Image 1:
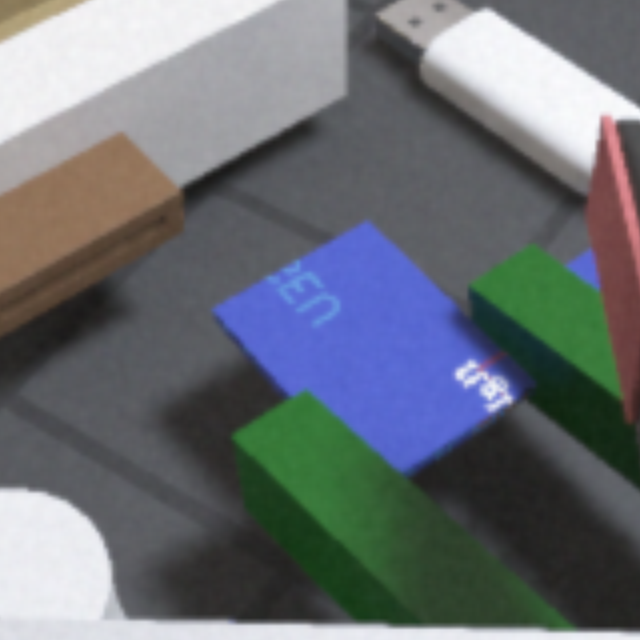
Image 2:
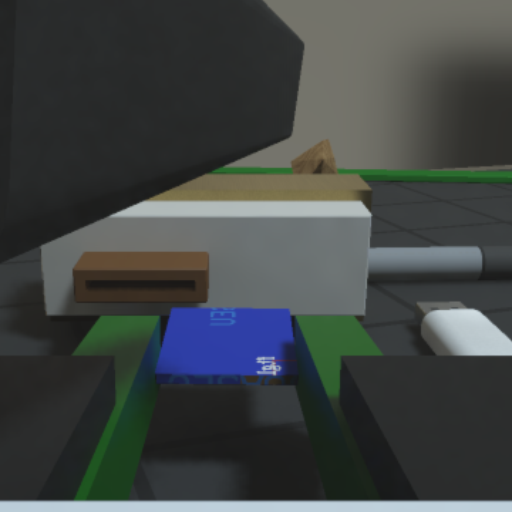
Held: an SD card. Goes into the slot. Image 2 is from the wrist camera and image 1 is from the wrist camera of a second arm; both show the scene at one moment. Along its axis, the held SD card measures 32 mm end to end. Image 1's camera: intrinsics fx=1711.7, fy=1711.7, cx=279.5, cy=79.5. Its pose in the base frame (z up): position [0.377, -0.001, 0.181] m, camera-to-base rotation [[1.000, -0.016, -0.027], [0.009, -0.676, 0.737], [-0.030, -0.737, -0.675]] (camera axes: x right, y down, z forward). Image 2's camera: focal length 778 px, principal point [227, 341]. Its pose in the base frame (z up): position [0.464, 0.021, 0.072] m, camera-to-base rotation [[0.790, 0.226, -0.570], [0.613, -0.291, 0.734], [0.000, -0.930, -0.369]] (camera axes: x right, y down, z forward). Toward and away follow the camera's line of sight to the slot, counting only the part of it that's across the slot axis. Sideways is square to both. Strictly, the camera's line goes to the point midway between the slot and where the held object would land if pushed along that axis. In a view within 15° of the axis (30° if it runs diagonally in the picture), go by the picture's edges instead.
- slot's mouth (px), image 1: [86, 266]
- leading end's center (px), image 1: [291, 268]
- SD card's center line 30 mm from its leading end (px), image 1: [446, 429]
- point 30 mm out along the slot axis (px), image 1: [226, 420]
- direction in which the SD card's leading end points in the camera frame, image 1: [-0.59, -0.55, 0.60]
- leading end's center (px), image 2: [230, 312]
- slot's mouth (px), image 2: [140, 285]
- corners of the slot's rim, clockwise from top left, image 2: [85, 280], [195, 280], [195, 291], [86, 291]
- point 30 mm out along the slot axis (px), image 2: [123, 334]
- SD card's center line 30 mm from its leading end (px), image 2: [226, 374]
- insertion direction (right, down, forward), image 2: [0.00, -0.37, 0.93]
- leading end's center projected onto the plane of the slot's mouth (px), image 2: [230, 288]
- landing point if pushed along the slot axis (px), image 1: [216, 196]

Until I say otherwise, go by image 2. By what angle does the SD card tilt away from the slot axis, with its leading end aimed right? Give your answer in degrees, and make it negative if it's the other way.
1

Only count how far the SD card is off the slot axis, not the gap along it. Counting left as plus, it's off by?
-20 mm

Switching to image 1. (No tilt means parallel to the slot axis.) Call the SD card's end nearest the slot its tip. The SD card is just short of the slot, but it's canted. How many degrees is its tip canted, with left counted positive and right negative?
-2°

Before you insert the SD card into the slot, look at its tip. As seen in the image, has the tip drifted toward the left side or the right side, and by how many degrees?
The right side, 2 degrees
